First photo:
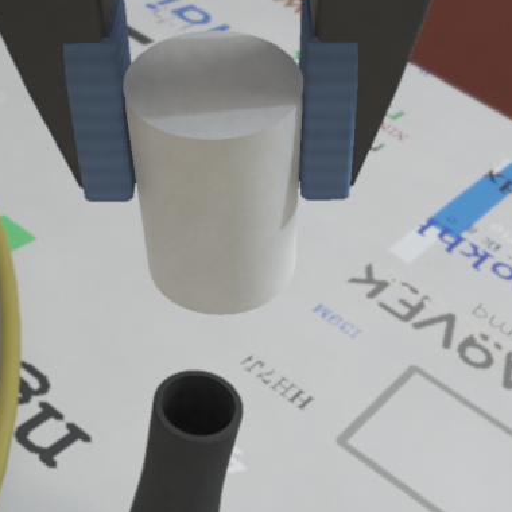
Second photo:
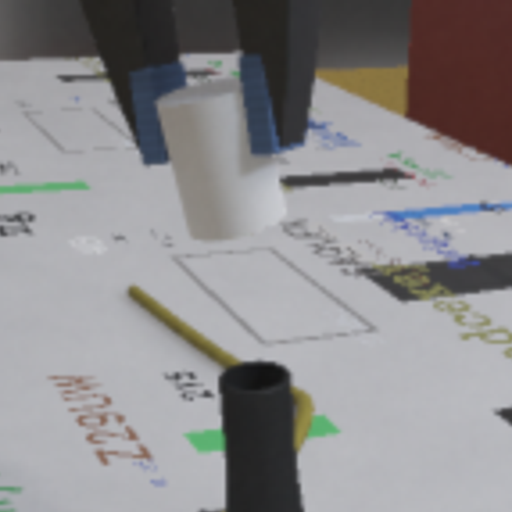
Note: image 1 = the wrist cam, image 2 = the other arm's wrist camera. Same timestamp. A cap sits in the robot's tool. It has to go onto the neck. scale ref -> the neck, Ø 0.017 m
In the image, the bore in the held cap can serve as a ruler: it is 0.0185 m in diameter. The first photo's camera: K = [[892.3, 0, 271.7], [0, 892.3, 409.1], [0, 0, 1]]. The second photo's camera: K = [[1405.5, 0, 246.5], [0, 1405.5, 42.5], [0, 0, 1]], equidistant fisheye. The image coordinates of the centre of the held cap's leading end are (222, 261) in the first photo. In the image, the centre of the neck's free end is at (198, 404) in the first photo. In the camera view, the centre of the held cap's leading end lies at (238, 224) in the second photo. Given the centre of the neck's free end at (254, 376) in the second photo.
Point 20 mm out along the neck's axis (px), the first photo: (213, 335)
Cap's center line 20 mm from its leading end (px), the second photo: (217, 138)
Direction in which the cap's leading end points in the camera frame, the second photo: [0.23, 0.96, 0.15]
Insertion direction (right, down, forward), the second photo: [0.07, 0.97, 0.23]
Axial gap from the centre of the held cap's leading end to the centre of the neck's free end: 37.9 mm
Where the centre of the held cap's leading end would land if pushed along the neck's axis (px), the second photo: (249, 376)
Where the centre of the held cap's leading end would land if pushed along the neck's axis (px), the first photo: (192, 405)
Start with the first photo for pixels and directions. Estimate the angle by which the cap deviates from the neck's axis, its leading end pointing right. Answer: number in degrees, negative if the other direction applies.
+10
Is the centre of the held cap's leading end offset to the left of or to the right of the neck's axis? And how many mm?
1.2 mm left
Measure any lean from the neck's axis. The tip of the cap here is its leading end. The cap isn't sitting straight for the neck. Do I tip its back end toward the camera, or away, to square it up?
Away
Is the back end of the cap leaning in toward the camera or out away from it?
toward
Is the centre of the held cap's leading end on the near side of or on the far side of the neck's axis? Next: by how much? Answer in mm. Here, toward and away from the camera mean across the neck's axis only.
0.5 mm to the near side
